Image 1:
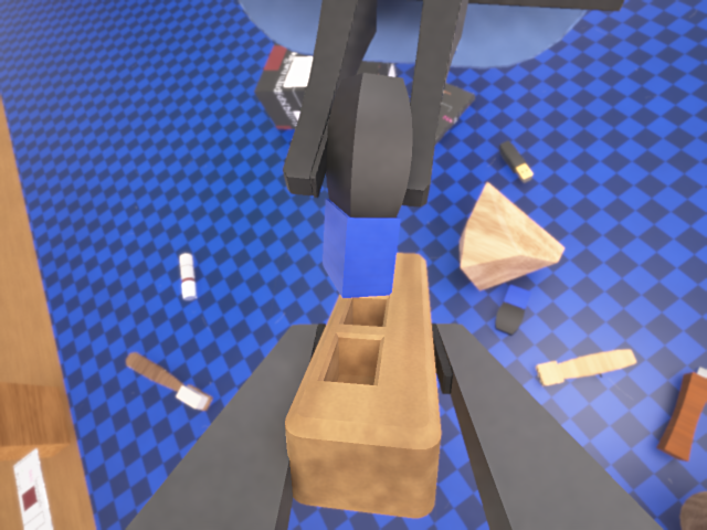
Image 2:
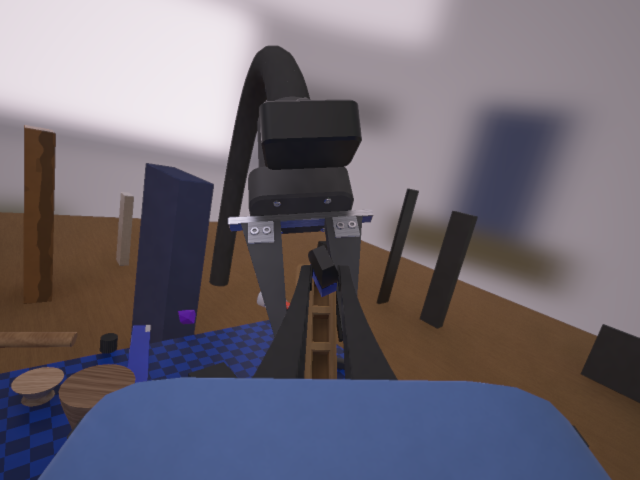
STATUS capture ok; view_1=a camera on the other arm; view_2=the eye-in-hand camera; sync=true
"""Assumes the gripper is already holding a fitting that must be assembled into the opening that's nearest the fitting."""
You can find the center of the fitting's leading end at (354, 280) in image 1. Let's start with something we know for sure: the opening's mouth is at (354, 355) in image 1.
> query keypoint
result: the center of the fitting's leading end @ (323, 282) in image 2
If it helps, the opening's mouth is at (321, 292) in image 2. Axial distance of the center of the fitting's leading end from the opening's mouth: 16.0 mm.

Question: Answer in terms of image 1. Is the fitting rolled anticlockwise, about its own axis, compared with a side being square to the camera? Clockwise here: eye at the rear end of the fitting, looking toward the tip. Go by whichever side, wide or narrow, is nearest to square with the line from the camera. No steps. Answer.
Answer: Yes

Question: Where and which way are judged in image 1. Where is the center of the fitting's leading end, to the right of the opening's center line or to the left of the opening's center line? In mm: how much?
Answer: 0.0 mm

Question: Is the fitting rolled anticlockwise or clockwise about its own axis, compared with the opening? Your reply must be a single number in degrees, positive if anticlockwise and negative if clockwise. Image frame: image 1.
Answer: 25

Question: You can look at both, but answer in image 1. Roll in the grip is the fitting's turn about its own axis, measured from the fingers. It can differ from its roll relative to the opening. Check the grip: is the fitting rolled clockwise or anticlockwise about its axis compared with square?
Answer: Anticlockwise

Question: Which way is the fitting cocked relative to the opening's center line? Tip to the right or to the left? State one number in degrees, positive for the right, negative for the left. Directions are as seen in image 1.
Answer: -4
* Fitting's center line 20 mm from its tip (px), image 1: (363, 166)
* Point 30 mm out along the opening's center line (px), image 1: (353, 202)
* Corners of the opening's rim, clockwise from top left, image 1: (338, 334), (380, 337), (373, 382), (322, 378)
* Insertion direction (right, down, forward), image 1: [0.00, 0.94, 0.34]
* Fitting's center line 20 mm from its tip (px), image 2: (323, 268)
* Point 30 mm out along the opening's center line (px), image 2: (325, 273)
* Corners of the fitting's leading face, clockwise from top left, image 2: (311, 274), (324, 269), (335, 290), (321, 296)
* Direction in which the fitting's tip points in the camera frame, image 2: [0.01, 0.47, 0.88]
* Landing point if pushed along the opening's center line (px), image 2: (321, 292)
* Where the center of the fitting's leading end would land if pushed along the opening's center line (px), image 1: (354, 356)

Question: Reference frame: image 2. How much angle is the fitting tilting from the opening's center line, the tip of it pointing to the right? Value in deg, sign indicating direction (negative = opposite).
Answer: 4

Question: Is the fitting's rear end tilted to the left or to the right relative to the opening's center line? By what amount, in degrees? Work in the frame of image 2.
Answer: Left, 4°
